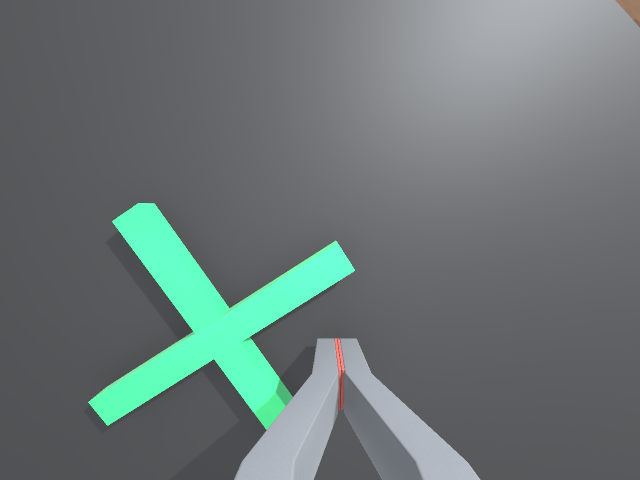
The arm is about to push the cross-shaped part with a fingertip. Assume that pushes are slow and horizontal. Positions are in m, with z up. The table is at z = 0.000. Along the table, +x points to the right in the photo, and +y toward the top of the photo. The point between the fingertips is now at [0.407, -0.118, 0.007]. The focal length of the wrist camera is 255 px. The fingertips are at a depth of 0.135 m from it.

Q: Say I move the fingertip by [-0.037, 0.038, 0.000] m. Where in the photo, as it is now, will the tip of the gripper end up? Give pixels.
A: [265, 285]

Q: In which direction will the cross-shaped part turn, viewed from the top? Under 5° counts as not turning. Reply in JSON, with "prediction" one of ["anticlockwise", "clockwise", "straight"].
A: {"prediction": "anticlockwise"}
